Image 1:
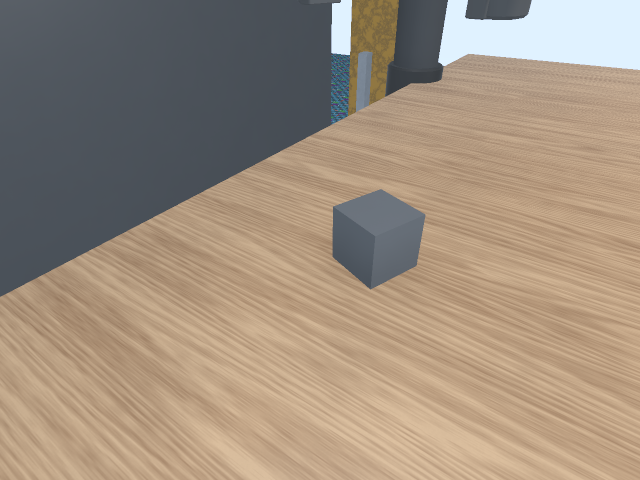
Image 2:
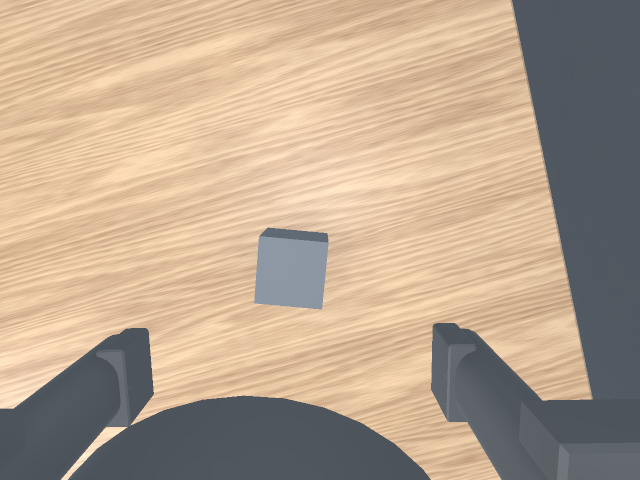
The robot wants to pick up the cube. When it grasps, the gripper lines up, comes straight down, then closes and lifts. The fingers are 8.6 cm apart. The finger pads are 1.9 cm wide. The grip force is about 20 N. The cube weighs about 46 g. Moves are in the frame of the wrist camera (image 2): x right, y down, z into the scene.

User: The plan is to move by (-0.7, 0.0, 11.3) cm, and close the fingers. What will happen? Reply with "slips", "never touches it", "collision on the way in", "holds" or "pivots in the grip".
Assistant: holds

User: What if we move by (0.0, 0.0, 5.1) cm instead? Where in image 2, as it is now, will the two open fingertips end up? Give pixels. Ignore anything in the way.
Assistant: (199, 327) and (399, 324)
